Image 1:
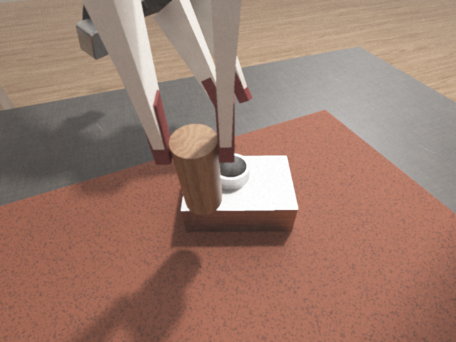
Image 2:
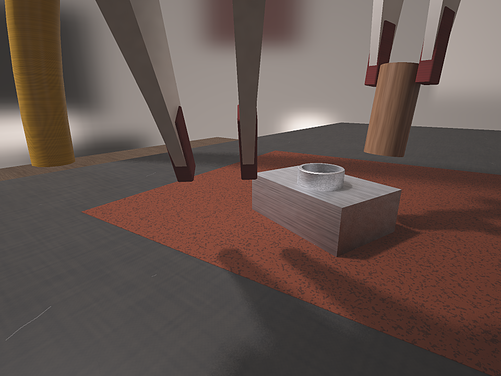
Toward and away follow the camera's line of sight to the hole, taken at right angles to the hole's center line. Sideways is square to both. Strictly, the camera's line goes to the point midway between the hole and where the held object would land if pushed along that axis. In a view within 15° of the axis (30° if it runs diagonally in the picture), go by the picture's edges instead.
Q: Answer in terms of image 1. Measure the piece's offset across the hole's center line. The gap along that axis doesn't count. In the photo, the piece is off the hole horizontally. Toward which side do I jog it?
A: The right side

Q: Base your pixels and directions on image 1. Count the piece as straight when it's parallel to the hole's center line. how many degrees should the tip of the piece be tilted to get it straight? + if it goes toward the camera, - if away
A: +6°

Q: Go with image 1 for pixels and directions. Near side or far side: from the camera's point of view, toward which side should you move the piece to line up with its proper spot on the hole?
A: Far side

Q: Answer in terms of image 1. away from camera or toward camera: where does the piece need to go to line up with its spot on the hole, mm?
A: away from camera, 39.1 mm

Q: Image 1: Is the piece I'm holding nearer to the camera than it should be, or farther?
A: It's nearer than it should be.
